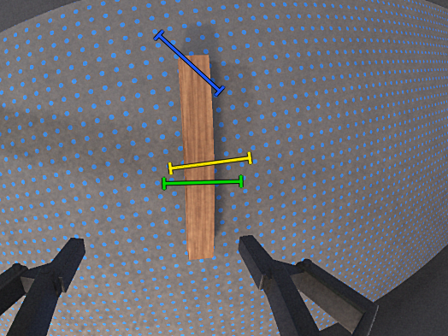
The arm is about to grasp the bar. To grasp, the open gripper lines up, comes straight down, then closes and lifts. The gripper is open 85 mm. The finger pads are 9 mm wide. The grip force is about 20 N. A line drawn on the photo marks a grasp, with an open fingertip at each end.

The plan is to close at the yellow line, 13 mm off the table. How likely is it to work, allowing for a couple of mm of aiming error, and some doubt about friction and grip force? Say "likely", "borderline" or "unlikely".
likely
